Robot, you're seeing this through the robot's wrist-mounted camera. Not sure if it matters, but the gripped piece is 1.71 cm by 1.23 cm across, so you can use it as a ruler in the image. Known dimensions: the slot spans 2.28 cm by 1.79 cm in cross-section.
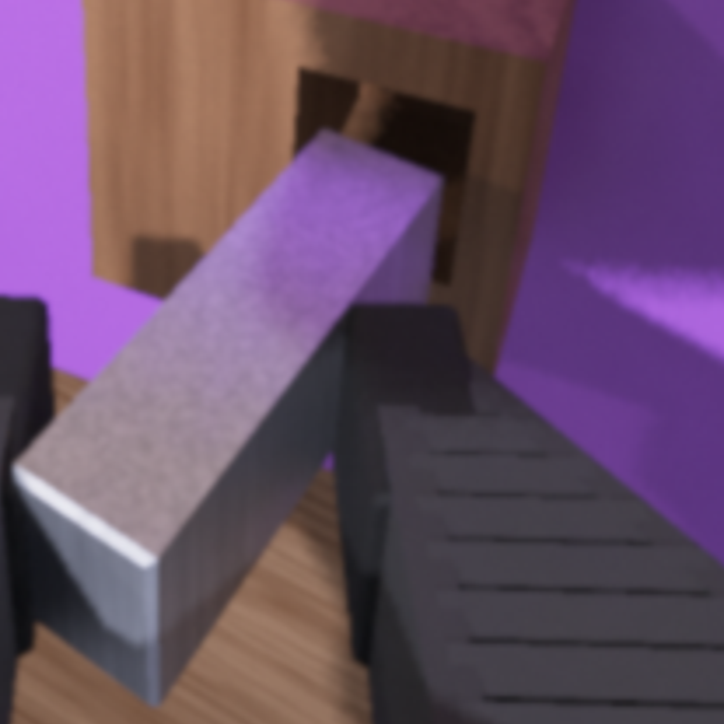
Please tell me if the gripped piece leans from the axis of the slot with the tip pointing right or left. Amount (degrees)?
Right, 10°

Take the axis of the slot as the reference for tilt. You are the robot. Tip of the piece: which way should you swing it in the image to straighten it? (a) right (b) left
b

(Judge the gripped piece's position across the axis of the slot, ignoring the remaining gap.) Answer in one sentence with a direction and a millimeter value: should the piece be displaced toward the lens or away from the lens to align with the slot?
It should be displaced 1 mm away from the lens.

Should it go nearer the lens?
No

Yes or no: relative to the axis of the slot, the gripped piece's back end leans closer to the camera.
No

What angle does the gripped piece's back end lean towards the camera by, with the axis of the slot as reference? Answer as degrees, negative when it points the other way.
-4

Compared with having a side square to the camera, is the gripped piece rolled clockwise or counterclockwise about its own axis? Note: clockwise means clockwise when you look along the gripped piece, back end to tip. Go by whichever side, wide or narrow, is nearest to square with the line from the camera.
Counterclockwise

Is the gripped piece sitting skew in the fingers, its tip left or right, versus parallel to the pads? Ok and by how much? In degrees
Right, 33°

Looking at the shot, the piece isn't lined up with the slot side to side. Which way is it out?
Right

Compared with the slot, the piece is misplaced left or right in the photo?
Right
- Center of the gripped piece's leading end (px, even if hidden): [377, 218]
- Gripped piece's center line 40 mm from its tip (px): [132, 530]
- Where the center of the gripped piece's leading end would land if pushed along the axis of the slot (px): [394, 178]
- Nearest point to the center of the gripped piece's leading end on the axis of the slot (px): [357, 217]
